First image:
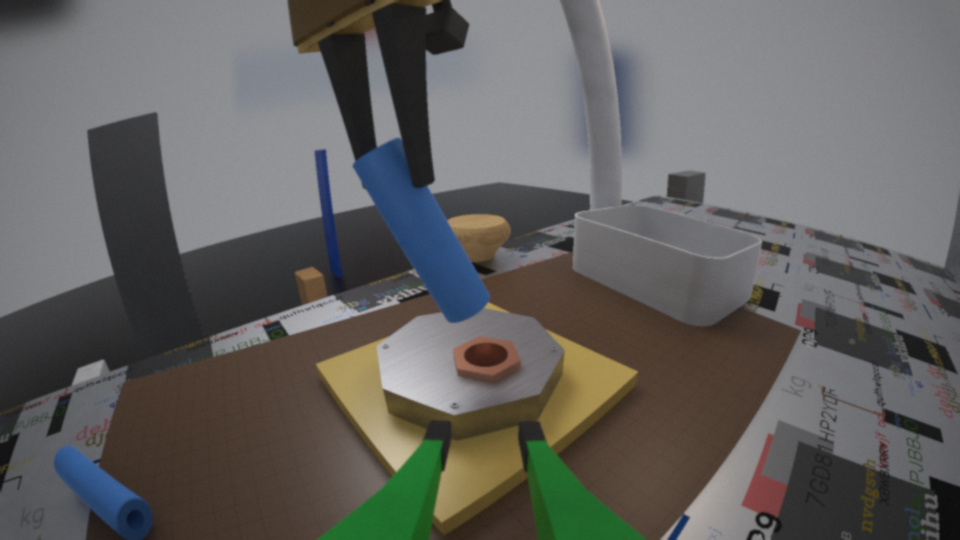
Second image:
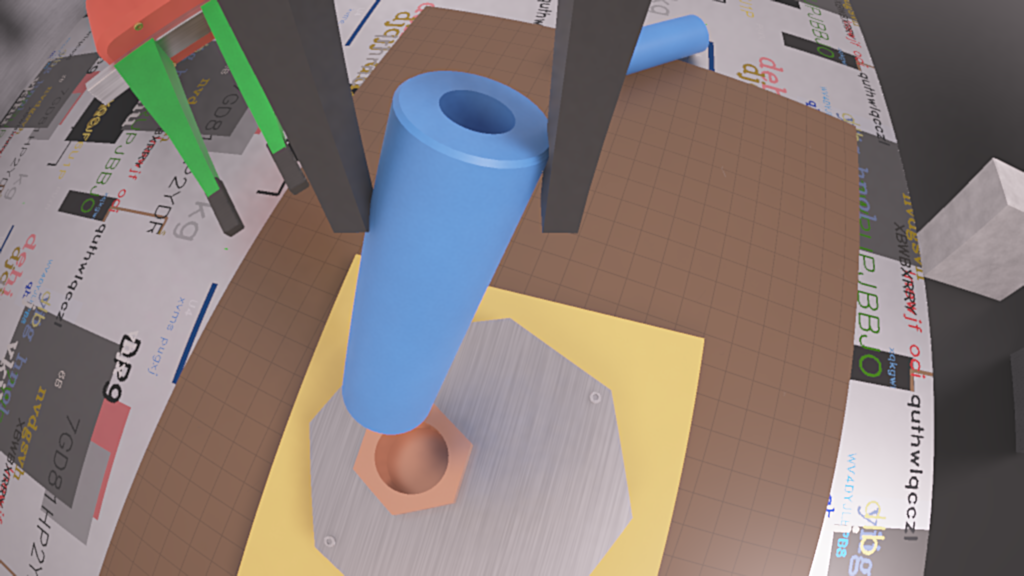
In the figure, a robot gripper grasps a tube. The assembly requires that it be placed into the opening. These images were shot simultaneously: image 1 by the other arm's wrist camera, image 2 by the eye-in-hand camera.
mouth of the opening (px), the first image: (485, 354)
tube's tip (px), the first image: (468, 307)
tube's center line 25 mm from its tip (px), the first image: (447, 273)
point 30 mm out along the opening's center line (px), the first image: (484, 316)
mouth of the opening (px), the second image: (411, 456)
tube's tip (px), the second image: (387, 392)
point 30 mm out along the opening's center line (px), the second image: (392, 446)
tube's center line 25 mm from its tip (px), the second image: (399, 352)
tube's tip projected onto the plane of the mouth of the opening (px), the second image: (414, 417)
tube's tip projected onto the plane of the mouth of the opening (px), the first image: (471, 365)
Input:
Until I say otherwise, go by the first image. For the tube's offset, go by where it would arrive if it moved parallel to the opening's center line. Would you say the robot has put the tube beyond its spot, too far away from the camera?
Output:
No
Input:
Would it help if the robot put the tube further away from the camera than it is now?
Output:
Yes
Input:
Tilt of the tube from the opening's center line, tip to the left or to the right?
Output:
right
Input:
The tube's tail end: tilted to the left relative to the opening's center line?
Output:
yes
